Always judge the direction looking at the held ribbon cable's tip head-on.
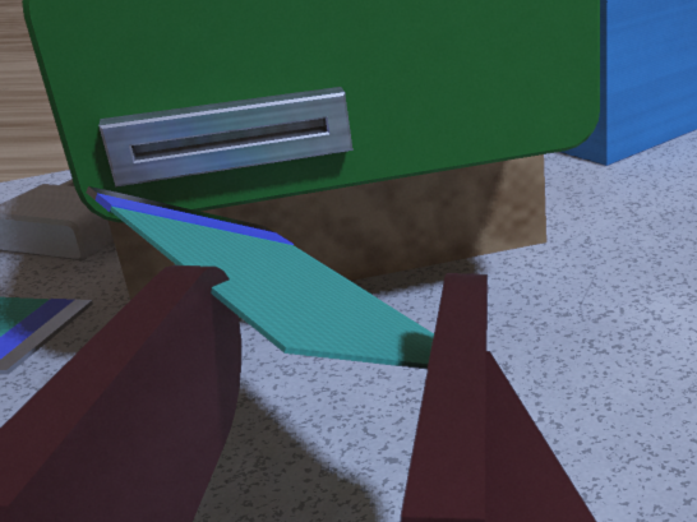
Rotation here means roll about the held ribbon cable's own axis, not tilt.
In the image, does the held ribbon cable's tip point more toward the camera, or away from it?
away
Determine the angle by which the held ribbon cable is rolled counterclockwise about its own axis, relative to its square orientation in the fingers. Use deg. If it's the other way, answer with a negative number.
24
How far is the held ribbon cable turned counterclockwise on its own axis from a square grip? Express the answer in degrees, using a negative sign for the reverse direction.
24
